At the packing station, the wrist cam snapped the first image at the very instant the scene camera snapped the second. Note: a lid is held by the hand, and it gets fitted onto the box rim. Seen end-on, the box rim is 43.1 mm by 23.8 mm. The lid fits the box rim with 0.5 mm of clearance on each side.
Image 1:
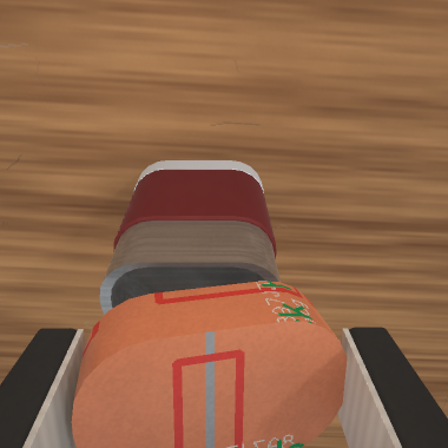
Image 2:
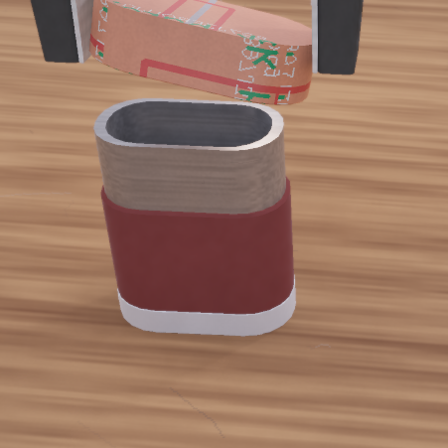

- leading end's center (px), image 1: (207, 349)
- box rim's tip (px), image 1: (191, 302)
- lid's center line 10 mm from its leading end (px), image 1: (216, 388)
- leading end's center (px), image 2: (201, 71)
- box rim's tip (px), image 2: (189, 123)
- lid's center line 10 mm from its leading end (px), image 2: (208, 27)
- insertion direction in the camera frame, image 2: [-0.03, 0.79, 0.61]
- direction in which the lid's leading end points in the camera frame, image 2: [-0.23, 0.87, 0.44]
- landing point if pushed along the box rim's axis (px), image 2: (206, 123)
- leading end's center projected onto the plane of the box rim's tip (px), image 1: (208, 301)
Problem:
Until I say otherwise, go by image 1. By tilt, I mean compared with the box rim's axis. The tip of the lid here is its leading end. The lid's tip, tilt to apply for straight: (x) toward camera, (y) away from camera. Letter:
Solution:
x
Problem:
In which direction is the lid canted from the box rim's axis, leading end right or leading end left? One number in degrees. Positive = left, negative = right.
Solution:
11
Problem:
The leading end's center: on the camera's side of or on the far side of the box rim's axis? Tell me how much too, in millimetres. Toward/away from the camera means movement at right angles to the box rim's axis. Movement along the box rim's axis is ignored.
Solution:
0.3 mm to the camera's side
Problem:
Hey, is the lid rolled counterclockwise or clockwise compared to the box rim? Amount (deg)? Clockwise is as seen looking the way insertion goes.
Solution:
1 deg clockwise
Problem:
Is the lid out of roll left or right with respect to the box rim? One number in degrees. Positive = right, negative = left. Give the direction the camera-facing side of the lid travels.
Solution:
1
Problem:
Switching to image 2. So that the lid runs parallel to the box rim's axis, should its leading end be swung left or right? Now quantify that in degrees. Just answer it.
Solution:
14 deg right
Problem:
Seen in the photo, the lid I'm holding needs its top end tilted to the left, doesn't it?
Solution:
Yes
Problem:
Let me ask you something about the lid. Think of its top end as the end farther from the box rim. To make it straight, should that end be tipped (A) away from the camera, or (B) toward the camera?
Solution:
B
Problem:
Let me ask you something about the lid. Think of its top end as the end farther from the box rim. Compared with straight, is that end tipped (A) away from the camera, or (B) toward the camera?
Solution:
A
